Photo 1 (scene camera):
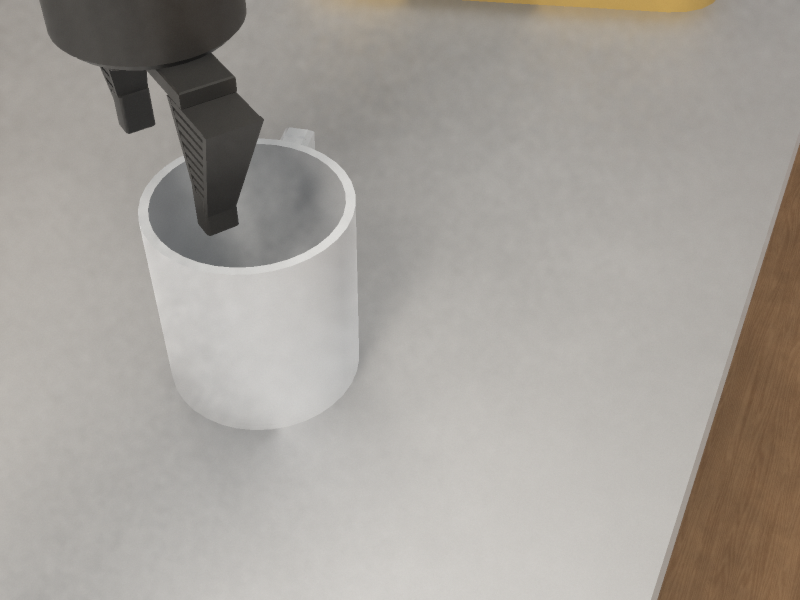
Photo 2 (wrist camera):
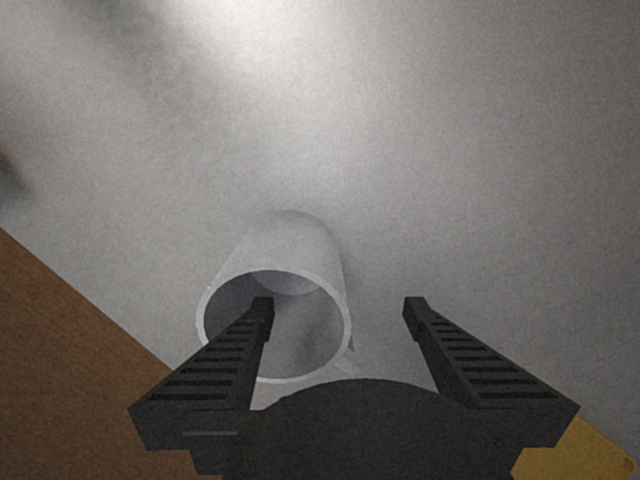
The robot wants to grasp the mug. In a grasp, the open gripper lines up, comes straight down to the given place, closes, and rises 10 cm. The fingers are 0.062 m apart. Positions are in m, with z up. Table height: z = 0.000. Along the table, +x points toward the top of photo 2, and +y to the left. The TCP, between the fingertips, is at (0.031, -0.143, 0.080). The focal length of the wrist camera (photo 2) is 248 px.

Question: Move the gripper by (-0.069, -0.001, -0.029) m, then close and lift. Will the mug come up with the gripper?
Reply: No

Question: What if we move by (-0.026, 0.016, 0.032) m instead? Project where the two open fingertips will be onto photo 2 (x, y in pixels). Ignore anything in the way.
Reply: (227, 411) and (380, 410)

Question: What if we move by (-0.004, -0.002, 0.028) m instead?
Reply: (268, 362) and (429, 361)

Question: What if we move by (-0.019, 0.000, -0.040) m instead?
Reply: (286, 290) and (380, 290)

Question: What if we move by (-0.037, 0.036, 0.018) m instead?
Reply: (196, 394) and (327, 394)

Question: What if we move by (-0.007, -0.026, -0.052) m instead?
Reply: (324, 265) and (415, 265)

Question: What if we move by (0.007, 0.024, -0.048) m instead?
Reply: (247, 250) and (343, 250)
